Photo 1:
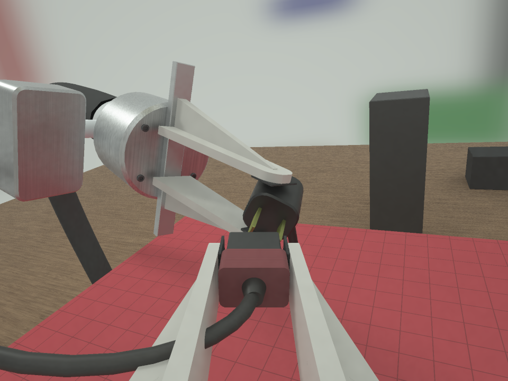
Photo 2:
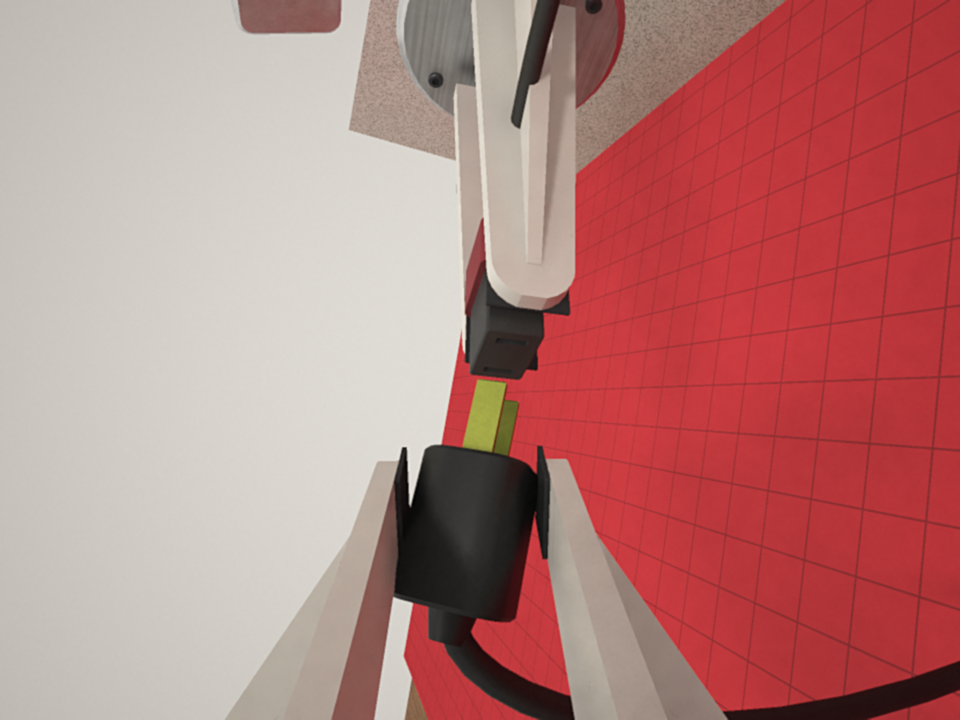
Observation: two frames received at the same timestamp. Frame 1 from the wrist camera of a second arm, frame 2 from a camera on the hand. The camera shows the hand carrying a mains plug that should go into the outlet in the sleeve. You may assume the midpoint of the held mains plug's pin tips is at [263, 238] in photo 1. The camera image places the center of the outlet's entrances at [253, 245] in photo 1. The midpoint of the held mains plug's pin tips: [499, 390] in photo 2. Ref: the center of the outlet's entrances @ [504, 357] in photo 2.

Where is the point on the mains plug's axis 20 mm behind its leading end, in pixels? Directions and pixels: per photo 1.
[271, 214]
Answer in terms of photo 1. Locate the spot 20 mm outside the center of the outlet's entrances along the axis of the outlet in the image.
[253, 225]
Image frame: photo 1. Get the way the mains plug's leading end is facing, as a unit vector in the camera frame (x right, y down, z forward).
[-0.21, 0.46, -0.86]
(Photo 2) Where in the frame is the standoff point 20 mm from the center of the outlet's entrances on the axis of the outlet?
[505, 442]
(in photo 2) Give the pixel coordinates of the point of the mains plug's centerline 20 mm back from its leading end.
[480, 480]
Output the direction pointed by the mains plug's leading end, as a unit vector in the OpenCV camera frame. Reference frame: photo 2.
[0.21, -0.92, 0.33]
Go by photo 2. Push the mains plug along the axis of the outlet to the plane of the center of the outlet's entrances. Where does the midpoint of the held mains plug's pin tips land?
[499, 366]
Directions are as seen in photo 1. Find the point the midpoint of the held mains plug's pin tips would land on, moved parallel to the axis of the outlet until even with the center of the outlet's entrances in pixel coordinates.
[264, 244]
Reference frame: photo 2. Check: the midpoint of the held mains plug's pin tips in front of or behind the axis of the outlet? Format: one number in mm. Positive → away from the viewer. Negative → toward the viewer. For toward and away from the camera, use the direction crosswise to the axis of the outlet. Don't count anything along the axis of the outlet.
+4.1
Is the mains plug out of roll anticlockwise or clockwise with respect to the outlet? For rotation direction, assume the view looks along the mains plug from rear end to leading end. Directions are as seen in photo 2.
anticlockwise
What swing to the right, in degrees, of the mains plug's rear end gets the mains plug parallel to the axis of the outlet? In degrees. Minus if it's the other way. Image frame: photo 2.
+12
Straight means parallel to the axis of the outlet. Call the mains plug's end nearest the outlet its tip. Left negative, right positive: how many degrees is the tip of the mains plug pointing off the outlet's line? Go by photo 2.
12°
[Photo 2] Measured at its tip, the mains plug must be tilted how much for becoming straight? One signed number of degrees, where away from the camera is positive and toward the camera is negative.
+10°
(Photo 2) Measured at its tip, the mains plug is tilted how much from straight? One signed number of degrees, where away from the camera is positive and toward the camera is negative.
-10°
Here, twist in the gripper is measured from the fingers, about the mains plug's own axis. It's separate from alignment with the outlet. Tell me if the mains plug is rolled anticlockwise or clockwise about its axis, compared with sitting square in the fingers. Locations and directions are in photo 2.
anticlockwise
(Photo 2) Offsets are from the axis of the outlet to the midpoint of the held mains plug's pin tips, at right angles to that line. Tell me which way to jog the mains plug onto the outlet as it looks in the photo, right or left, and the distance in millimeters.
Right, 1.1 millimeters
